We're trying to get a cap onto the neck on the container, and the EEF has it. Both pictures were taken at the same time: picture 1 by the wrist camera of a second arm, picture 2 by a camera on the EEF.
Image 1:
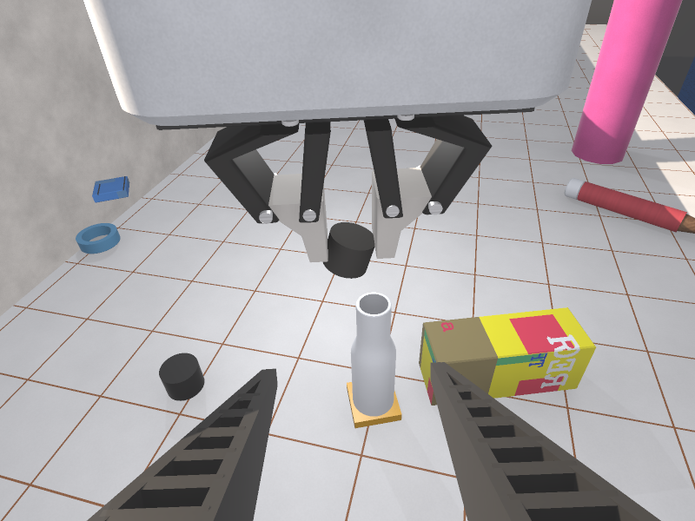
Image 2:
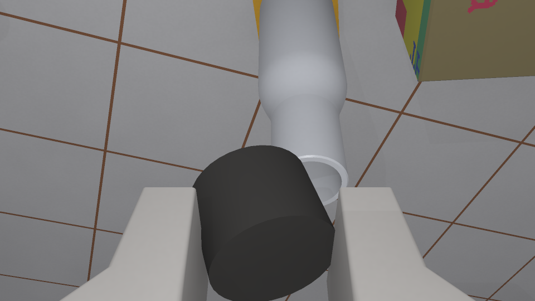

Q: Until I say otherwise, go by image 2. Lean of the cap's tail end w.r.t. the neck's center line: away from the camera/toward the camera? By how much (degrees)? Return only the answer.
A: 0°
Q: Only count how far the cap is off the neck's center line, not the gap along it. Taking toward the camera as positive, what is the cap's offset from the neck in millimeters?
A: 12.3 mm
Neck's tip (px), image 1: (373, 303)
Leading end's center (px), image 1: (344, 263)
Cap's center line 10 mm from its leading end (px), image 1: (350, 244)
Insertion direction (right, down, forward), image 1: [0.03, 0.79, 0.62]
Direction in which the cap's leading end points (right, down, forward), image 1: [-0.25, 0.78, 0.57]
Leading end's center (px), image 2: (248, 189)
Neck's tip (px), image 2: (310, 183)
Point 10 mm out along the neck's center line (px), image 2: (313, 225)
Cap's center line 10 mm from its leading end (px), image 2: (266, 237)
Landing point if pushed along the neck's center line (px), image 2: (250, 137)
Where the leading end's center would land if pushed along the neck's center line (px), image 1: (345, 286)
